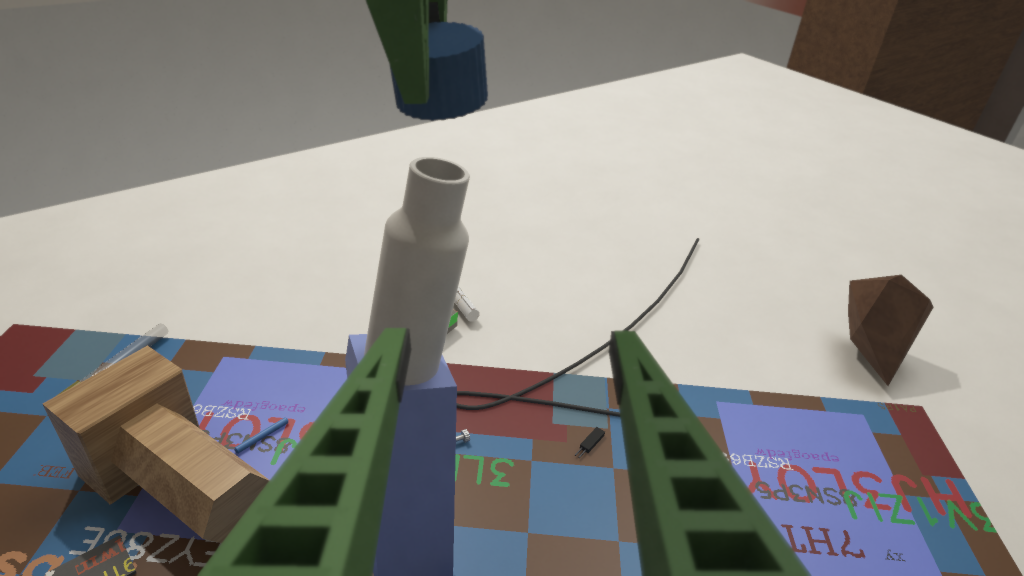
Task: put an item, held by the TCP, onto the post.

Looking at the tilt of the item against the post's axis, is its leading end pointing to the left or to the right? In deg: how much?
Right, 16°
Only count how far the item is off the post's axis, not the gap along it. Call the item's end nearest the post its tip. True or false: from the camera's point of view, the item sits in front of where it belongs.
True
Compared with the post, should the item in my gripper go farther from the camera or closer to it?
It should go farther from the camera.
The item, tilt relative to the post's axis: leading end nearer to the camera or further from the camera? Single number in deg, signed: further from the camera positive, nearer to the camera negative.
9
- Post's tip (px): (440, 169)
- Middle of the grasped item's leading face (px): (442, 99)
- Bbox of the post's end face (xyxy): [410, 156, 470, 183]
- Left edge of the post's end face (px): (410, 162)
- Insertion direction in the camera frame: [-0.24, 0.82, 0.51]
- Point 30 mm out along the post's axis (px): (459, 75)
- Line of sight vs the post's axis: 67°
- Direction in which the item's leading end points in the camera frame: [0.04, 0.76, 0.65]
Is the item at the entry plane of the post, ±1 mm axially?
No
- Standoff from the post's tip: 23.7 mm
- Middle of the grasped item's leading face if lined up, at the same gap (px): (455, 96)
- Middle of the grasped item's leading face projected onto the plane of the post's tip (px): (427, 173)
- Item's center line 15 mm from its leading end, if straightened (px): (452, 47)
